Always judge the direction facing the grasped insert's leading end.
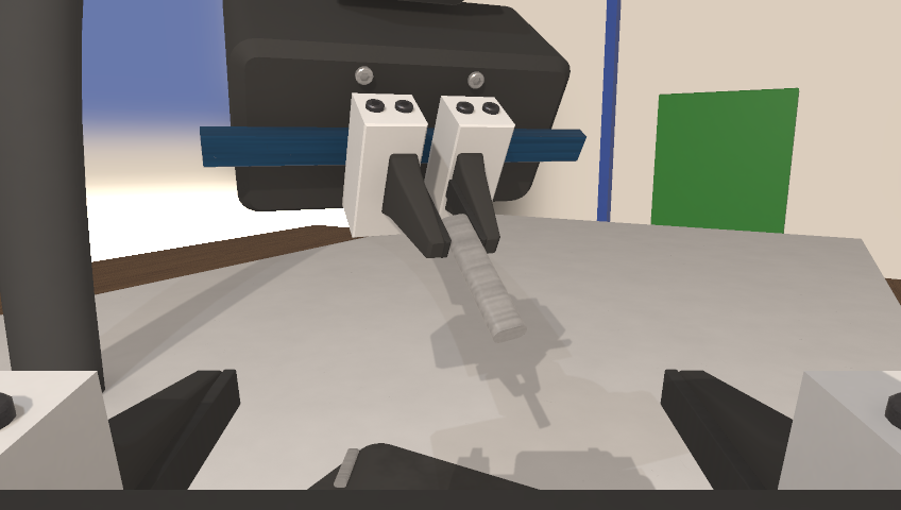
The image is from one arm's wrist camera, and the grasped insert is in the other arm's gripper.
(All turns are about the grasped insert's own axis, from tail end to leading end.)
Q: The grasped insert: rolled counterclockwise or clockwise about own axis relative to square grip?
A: Counterclockwise
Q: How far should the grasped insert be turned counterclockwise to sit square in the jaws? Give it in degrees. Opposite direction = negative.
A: -12
